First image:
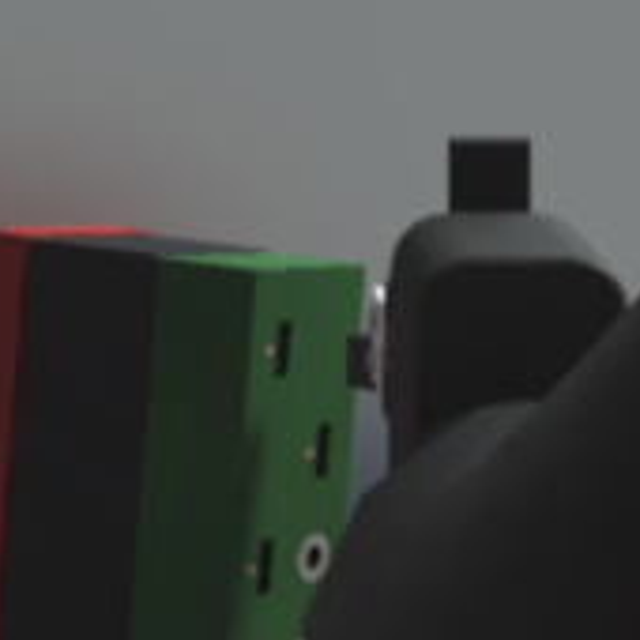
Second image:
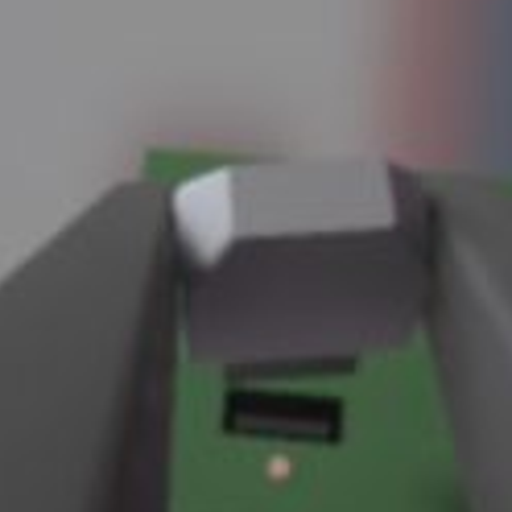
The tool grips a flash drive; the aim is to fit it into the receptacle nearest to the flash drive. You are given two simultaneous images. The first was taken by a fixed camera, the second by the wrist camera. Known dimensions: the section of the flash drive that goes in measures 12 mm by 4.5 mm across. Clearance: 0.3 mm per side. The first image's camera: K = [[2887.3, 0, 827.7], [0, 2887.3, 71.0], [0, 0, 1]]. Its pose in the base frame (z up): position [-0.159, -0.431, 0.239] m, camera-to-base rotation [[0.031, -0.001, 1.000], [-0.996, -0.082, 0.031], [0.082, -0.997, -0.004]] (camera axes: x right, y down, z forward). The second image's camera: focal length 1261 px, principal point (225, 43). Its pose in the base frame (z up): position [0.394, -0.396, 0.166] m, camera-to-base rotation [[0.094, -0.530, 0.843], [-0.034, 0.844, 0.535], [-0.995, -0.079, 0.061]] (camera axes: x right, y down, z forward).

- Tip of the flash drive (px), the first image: (352, 358)
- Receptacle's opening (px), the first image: (282, 349)
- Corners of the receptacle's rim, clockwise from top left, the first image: (278, 321), (291, 320), (287, 376), (273, 377)
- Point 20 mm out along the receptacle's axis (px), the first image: (356, 359)
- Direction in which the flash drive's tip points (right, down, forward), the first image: [-0.89, -0.09, 0.45]
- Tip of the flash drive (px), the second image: (286, 356)
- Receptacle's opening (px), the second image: (283, 415)
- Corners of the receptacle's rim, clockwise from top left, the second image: (224, 385), (345, 396), (343, 446), (219, 434)
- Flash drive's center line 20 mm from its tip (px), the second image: (299, 269)
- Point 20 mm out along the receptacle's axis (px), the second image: (290, 347)
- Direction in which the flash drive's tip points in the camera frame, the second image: [-0.01, 0.54, 0.84]
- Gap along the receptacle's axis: 19.4 mm
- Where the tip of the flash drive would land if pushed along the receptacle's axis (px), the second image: (280, 420)
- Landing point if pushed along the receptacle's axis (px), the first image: (281, 347)
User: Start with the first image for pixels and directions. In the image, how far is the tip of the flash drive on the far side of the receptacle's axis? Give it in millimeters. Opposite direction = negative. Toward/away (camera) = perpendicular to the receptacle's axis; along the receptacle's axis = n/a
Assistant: -0.6
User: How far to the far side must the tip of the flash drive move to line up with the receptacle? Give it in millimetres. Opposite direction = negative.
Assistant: 0.6
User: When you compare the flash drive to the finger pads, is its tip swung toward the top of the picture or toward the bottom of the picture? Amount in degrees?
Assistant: Hard to tell from this view: somewhere between 27° up and 45° down. I'd look again from closer, or from another side.
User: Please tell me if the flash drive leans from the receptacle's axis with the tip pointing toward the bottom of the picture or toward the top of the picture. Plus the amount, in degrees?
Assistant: 1° up
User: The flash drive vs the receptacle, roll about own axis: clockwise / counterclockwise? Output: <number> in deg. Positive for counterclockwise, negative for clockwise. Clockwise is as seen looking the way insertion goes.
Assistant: 10
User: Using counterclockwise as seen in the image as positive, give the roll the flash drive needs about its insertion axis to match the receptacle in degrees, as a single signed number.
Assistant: -10
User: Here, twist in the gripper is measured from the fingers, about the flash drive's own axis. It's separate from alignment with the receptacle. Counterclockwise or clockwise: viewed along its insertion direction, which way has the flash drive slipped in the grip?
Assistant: It has slipped counterclockwise in the grip.
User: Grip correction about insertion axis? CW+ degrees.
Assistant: +4°
